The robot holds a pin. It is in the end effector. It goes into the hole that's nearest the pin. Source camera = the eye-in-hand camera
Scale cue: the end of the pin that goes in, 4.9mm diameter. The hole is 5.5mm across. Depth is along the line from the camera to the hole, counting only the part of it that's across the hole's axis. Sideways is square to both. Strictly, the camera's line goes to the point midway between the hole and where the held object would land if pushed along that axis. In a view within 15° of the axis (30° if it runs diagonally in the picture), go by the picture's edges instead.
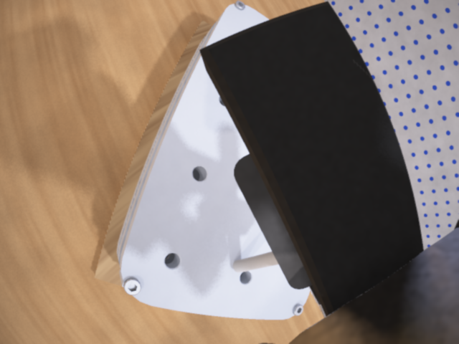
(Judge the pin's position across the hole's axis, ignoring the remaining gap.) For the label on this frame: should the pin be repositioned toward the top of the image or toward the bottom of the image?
Bottom
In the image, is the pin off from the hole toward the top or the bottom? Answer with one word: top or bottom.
top
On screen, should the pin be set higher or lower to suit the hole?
lower
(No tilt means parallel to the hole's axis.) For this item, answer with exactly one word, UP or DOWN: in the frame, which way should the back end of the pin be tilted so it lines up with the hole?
DOWN
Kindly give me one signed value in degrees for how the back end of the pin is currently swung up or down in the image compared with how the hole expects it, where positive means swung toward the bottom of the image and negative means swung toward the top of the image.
-21.9°
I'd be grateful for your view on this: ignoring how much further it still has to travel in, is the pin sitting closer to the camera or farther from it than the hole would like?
closer
